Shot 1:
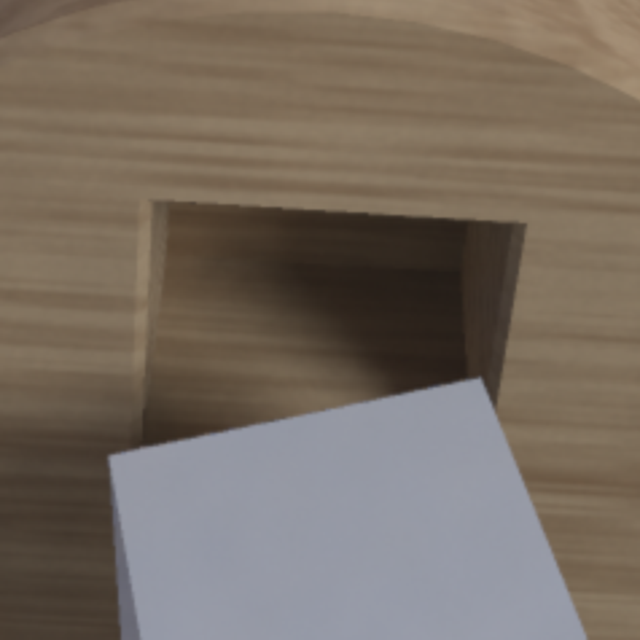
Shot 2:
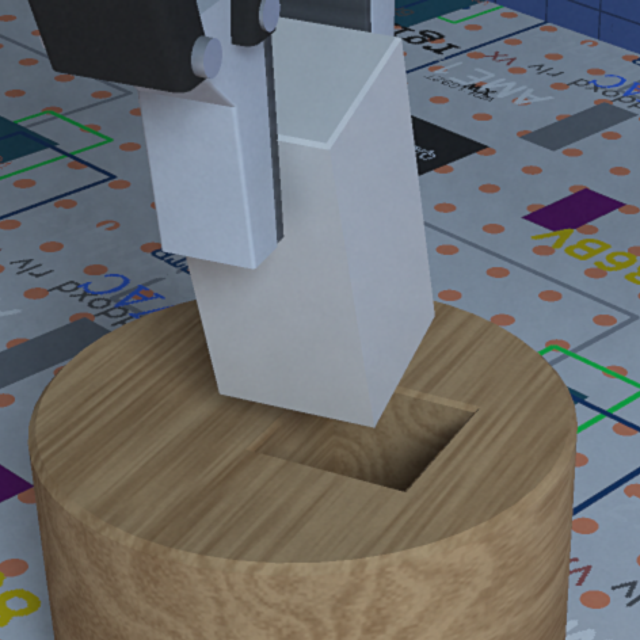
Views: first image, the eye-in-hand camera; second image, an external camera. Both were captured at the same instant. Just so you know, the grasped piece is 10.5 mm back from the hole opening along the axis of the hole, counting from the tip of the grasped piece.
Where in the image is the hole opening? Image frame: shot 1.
(319, 350)
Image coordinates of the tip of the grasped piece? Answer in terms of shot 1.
(297, 538)
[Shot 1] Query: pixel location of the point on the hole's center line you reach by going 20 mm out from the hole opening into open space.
(313, 604)
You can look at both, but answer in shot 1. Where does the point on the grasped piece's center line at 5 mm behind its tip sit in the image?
(315, 602)
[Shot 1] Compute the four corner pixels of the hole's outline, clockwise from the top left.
(150, 208), (514, 230), (473, 479), (140, 461)
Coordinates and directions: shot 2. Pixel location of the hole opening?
(365, 427)
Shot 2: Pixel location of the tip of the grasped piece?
(329, 356)
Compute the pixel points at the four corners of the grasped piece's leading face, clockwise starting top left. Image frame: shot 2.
(289, 291), (430, 320), (372, 426), (225, 394)
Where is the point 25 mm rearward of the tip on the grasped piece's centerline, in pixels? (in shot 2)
(306, 230)
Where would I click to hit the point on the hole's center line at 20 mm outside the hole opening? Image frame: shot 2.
(363, 312)
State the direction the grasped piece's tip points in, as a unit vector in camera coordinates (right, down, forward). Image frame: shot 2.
[0.02, 0.67, 0.75]
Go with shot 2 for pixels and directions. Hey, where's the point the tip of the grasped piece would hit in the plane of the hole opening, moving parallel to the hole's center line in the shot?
(331, 415)
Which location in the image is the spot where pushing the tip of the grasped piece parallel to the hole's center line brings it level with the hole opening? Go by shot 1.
(302, 412)
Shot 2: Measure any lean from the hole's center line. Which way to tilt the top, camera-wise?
Away from the camera.
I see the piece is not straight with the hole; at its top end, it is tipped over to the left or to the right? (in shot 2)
It is tipped to the left.
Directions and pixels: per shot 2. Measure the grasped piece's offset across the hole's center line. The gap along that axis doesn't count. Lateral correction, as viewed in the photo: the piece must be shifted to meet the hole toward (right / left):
Right
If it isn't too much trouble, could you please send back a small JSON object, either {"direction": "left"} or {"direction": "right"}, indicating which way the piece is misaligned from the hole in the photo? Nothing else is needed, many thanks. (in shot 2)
{"direction": "left"}
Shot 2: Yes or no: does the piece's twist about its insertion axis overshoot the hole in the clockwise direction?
No
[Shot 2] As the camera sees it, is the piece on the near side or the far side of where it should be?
the far side
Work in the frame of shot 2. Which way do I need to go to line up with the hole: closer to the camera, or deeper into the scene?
Closer to the camera.
